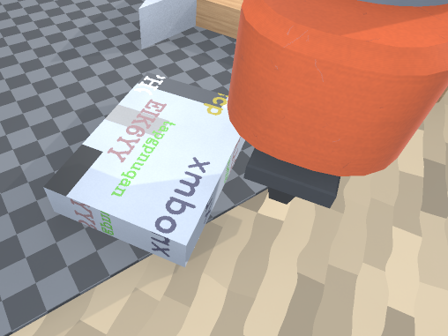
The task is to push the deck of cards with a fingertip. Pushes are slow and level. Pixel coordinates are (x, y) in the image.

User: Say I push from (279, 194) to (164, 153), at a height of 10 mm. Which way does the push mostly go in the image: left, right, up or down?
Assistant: left

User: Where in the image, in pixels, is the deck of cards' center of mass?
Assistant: (163, 153)

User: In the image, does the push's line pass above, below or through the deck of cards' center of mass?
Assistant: Through it

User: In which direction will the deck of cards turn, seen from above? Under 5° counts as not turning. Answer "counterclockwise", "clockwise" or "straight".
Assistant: straight
